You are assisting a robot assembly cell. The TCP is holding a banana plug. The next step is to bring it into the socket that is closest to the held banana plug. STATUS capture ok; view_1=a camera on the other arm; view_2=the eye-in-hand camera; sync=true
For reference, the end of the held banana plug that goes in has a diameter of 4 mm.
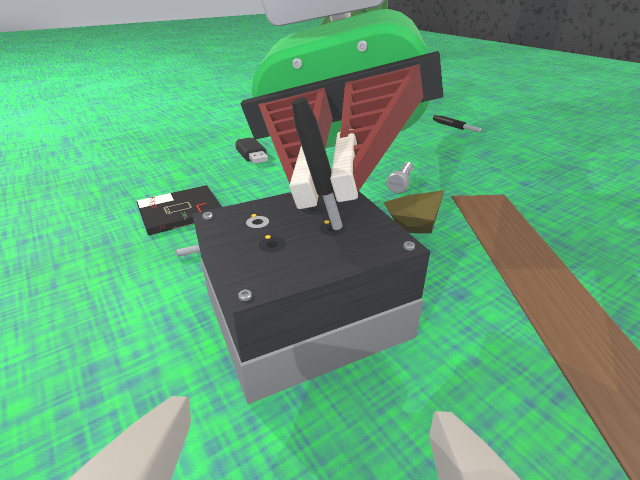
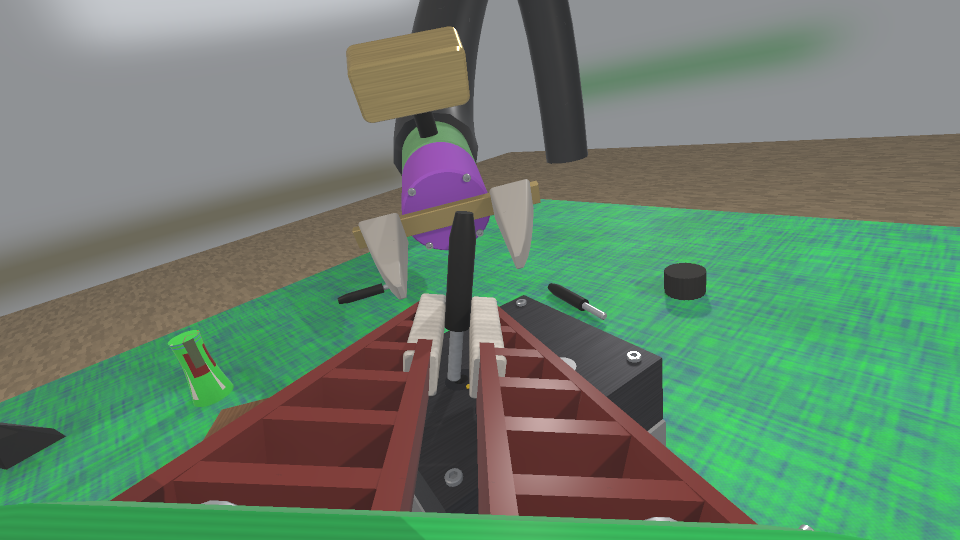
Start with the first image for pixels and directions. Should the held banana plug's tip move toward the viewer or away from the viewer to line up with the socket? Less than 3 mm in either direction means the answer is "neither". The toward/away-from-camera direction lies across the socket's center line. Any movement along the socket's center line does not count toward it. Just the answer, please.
neither
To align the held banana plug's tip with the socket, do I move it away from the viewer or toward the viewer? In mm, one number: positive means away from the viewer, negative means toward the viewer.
0
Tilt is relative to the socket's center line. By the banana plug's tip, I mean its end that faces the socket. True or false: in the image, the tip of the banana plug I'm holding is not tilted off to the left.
True
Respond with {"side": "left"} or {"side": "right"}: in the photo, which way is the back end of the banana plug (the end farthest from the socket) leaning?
{"side": "left"}
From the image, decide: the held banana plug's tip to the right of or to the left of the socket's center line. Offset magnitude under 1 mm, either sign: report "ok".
Right
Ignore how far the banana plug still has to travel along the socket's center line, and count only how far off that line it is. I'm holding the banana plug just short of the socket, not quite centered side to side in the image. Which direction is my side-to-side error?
Rightward.
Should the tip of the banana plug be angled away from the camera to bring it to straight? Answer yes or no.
no
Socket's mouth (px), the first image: [332, 228]
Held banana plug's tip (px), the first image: [338, 227]
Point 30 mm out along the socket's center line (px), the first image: [333, 157]
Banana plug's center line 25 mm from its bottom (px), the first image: [321, 173]
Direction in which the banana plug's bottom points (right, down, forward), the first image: [0.27, 0.76, 0.59]
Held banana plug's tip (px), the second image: [453, 379]
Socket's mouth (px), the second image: [461, 379]
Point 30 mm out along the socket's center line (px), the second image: [440, 293]
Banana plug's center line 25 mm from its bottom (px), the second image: [458, 304]
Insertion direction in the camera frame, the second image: [0.18, 0.91, 0.38]
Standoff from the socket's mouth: 1 mm
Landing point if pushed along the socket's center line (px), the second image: [454, 380]
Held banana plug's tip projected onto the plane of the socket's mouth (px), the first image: [338, 229]
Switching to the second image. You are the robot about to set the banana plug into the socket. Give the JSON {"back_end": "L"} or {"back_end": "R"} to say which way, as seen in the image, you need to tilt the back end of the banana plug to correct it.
{"back_end": "L"}
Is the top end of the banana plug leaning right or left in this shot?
Right.
